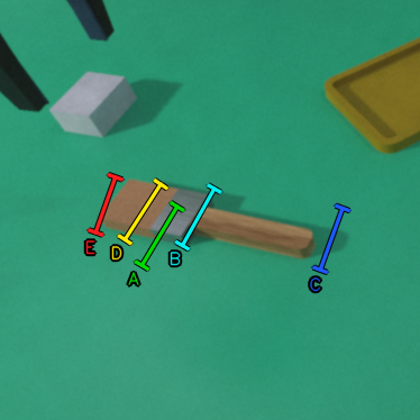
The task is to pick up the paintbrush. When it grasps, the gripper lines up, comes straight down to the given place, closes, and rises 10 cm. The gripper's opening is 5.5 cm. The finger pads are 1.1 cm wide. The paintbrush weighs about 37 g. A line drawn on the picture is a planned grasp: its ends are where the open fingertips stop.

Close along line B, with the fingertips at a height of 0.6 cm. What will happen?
It's held firmly, and lifts cleanly.
